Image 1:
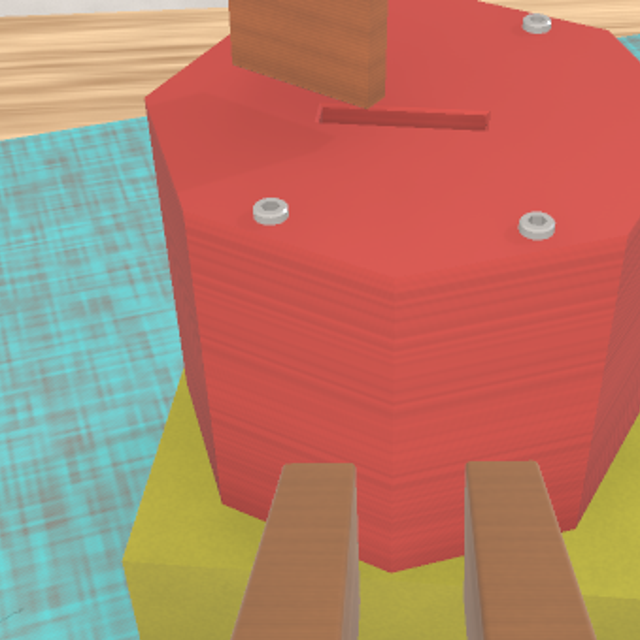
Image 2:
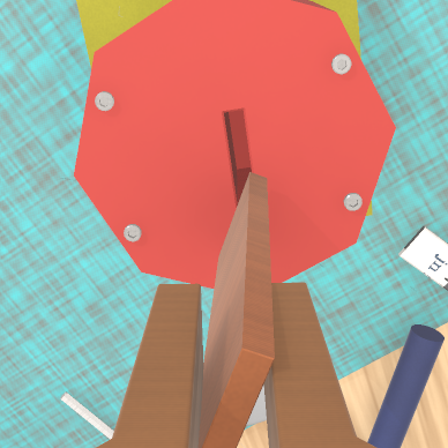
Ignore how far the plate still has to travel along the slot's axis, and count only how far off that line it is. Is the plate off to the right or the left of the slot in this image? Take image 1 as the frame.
The left
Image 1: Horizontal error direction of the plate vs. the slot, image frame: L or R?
L
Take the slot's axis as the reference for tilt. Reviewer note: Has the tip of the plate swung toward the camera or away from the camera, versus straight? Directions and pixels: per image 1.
The tip has swung 2° toward the camera.
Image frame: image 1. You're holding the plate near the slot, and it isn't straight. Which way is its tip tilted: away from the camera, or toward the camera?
toward
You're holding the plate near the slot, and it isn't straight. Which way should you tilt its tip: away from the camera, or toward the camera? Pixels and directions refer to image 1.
away
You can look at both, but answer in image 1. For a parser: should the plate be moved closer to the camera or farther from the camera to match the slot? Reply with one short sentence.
It should be moved closer to the camera.
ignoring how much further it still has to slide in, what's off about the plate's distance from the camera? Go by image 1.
it's too far
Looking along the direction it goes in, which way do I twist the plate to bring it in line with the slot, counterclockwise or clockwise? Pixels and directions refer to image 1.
Twist it 28° counterclockwise.
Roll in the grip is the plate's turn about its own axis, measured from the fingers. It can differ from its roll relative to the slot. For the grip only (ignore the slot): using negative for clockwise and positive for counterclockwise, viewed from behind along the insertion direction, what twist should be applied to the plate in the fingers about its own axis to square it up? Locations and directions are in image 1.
20°
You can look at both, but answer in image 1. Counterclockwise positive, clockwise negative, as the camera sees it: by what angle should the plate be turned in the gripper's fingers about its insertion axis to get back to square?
20°
